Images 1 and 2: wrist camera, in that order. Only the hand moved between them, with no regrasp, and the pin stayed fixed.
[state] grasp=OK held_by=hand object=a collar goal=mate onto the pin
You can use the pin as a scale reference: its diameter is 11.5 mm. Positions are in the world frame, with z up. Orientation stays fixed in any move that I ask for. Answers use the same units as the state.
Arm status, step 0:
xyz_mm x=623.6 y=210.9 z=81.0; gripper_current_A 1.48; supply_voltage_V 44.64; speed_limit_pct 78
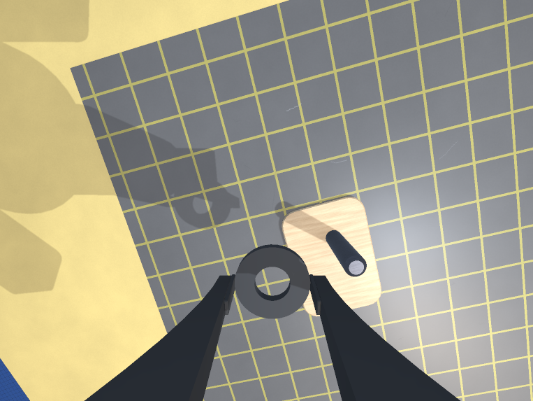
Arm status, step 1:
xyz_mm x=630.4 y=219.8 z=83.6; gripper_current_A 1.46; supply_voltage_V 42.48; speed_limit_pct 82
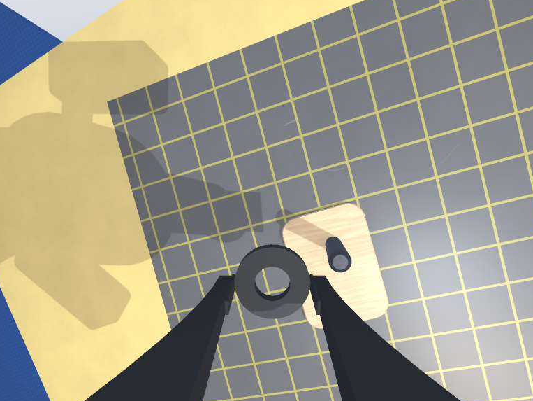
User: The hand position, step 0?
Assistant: x=623.6 y=210.9 z=81.0

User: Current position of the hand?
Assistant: x=630.4 y=219.8 z=83.6
